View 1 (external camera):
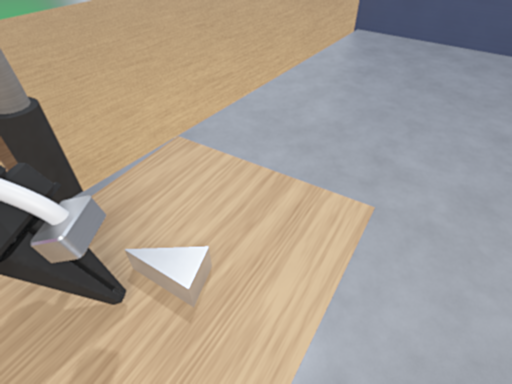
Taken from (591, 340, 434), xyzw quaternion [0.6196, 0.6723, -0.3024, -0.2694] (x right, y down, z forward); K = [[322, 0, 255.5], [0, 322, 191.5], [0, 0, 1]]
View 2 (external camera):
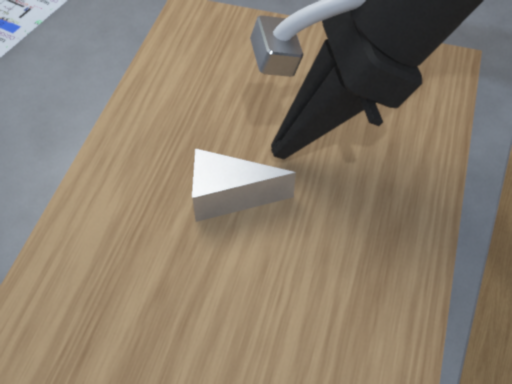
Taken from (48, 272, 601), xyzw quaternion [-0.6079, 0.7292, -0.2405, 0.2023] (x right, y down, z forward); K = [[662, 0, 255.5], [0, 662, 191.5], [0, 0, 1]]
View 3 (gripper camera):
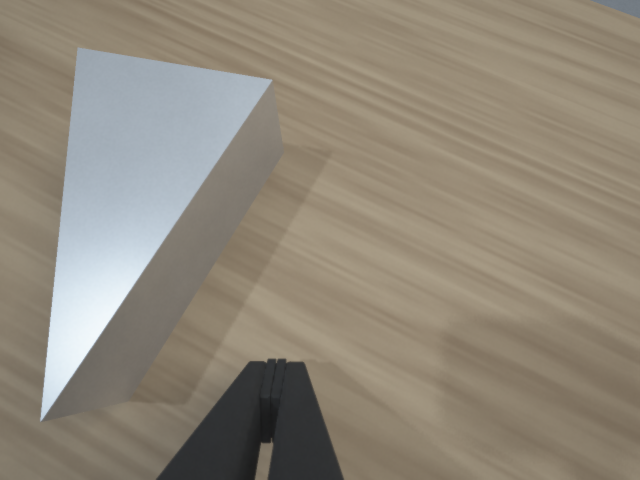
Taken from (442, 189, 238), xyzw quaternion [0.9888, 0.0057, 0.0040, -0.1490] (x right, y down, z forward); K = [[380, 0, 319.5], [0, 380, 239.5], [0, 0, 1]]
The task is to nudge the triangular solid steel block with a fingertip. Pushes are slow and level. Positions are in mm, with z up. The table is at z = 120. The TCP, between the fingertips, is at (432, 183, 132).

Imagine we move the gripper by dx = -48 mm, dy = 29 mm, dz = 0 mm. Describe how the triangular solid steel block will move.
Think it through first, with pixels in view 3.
The push goes from (277, 379) to (111, 269).
In view 3, it goes mostly left.
The center of mass is at (166, 192). Projected to the push's height, it's at (173, 200).
The push's line passes below the center of mass.
Pushing left, below the center of mass, turns it clockwise.
Answer: It slides, and turns clockwise by about 35° (seen from above).
